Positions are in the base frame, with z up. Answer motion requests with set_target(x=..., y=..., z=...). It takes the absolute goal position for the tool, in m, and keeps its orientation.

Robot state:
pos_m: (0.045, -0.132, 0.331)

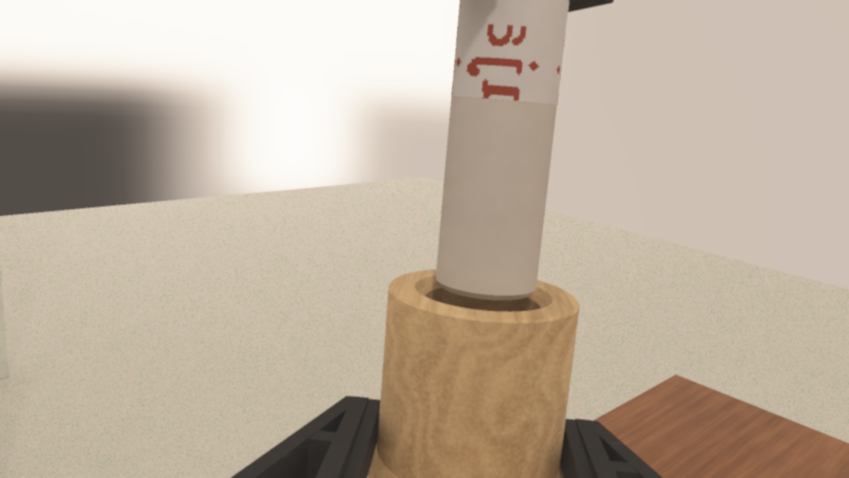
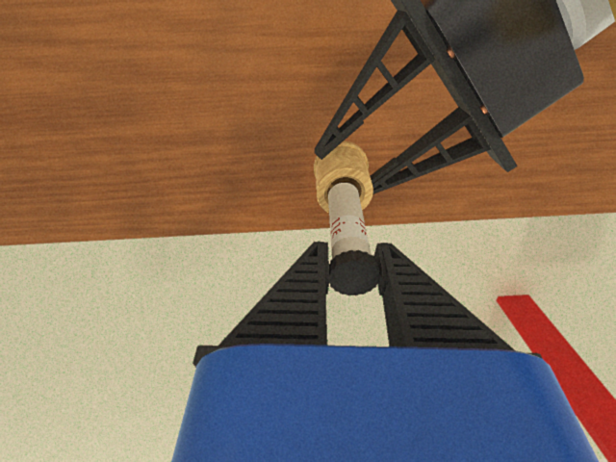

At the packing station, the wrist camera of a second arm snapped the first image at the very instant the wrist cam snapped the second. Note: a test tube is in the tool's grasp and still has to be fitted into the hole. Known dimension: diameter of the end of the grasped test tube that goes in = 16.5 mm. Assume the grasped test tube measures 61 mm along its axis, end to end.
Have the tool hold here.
set_target(x=0.045, y=-0.132, z=0.331)
